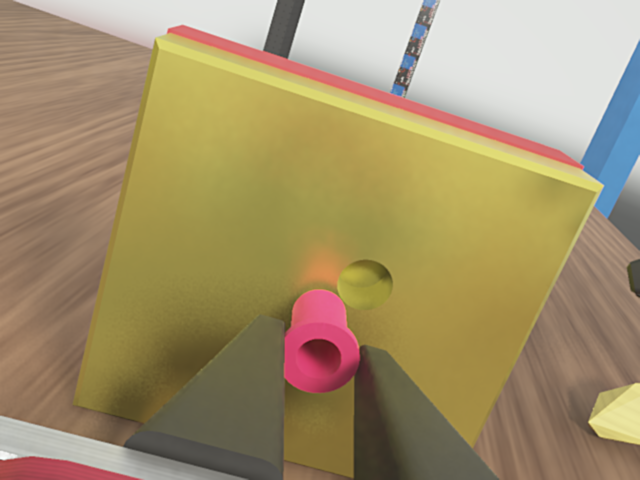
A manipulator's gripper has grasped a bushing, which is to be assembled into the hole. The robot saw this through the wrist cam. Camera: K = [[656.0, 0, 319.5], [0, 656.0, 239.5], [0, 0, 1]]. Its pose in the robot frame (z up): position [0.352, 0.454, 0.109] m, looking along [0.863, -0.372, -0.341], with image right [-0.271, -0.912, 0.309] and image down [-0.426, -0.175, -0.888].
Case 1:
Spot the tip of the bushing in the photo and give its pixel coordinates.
[319, 313]

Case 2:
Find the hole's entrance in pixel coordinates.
[365, 285]

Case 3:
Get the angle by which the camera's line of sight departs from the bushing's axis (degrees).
27 degrees

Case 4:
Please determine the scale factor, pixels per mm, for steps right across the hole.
4.5

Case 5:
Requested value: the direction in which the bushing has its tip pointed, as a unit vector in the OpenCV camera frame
[0.00, -0.36, 0.93]

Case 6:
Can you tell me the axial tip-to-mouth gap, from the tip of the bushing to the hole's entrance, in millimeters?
2.6 mm

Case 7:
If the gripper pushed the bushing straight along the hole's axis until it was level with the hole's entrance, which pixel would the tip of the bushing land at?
[319, 308]

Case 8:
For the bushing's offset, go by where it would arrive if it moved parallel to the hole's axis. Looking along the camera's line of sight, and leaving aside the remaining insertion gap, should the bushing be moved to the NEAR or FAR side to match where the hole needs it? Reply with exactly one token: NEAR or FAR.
NEAR

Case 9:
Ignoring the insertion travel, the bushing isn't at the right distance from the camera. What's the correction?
Bring it closer to the camera.

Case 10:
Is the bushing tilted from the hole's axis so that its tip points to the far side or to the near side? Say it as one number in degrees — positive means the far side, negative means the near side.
0

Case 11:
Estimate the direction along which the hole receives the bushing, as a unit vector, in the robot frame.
[0.96, -0.29, 0.00]

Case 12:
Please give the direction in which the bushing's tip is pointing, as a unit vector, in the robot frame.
[0.96, -0.29, 0.00]

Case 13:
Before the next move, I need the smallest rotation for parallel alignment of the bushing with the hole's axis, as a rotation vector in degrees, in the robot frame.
[0, 0, 0]

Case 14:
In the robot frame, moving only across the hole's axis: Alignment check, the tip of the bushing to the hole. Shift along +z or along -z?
+z
